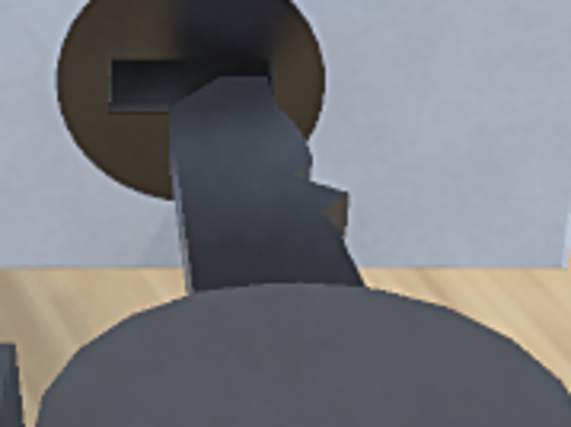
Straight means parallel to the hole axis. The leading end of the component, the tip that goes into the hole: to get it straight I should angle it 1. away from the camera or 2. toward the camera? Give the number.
1
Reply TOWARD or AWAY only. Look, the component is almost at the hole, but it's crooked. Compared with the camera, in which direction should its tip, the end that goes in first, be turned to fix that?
AWAY
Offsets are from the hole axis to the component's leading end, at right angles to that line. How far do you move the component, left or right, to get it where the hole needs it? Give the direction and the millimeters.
2.6 mm left
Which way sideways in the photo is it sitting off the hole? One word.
right
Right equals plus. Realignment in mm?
-2.6 mm
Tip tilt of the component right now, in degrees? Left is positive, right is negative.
+4°
